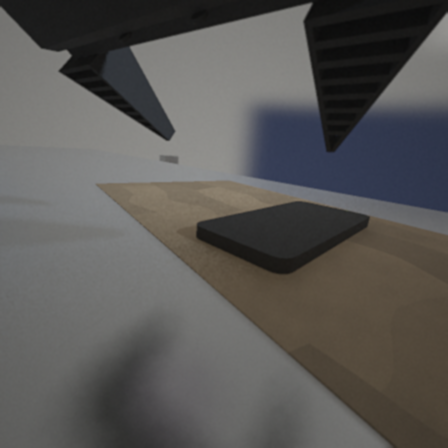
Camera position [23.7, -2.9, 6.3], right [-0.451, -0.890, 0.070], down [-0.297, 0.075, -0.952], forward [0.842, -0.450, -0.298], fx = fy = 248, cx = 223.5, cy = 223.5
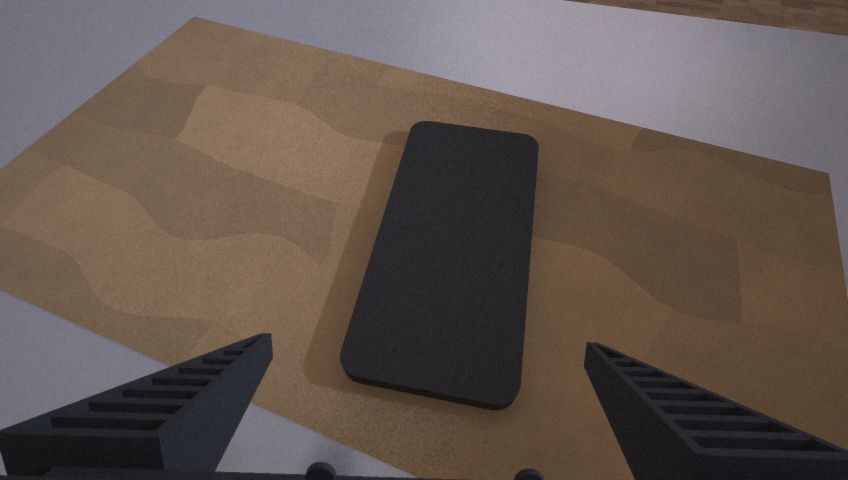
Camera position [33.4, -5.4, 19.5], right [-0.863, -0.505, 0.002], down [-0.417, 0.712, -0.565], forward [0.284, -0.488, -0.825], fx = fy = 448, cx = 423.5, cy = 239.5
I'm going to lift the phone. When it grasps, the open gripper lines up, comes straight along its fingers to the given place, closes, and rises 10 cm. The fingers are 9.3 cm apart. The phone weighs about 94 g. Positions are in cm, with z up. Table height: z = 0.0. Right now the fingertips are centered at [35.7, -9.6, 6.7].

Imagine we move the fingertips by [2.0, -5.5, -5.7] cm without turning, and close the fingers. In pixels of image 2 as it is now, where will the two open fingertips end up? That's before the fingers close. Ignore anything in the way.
[350, 274] and [546, 279]

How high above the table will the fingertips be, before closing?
1.0 cm

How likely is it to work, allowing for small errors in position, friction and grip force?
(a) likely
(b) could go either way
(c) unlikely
a

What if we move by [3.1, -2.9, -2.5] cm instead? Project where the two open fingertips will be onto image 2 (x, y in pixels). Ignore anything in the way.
[278, 270] and [514, 276]

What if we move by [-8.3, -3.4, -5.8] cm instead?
[535, 431] and [776, 438]
